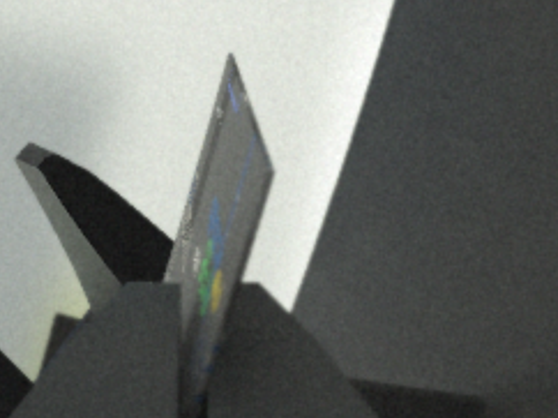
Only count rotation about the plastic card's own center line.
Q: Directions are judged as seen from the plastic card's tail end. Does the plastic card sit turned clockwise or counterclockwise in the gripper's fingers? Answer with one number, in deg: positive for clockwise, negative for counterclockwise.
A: 15
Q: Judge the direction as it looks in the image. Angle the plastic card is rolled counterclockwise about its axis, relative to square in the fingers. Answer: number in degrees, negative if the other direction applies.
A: -15
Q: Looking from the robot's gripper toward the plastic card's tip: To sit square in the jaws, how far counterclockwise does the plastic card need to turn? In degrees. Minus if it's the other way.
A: 15
